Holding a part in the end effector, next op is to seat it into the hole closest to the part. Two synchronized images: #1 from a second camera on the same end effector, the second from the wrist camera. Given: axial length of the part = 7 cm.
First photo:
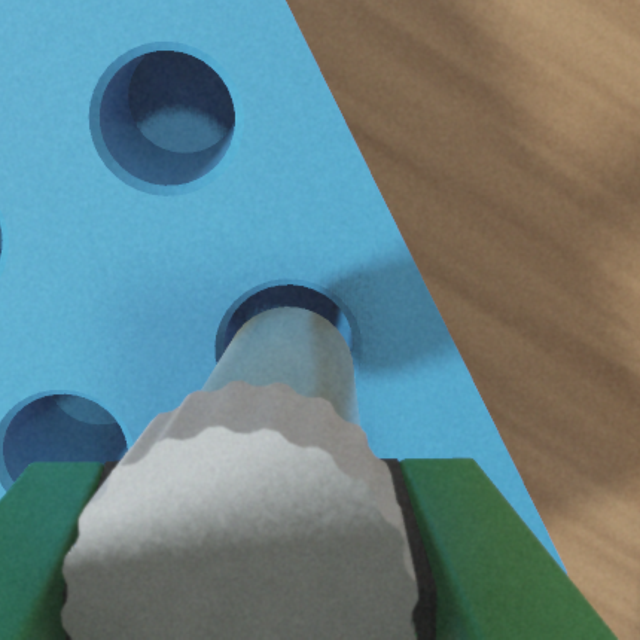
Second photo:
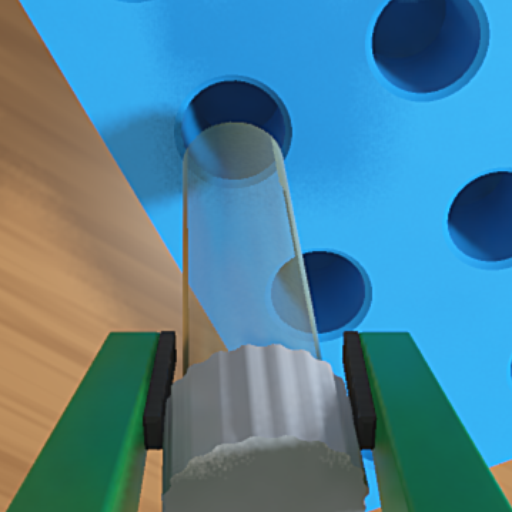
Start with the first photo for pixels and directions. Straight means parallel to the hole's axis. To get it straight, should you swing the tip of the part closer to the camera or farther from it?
closer

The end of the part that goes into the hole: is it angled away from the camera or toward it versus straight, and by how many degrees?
Away from the camera, 11°

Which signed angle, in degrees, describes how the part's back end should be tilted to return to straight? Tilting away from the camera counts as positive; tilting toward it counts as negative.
+11°

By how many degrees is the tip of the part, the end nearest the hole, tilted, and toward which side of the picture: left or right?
4° to the right

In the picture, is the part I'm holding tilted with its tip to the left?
No

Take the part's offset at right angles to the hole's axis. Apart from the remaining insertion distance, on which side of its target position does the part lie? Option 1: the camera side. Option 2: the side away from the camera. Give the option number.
1

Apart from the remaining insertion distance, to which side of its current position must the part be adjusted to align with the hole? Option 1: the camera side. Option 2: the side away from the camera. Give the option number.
2
